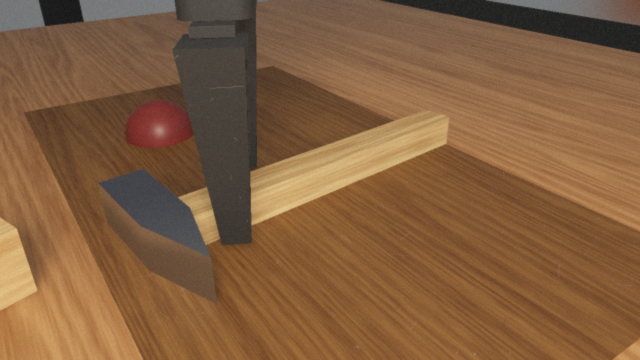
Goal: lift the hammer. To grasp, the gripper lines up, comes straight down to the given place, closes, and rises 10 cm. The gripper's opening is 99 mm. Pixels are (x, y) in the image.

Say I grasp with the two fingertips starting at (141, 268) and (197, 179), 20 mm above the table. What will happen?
It slips out of the fingers as they lift.
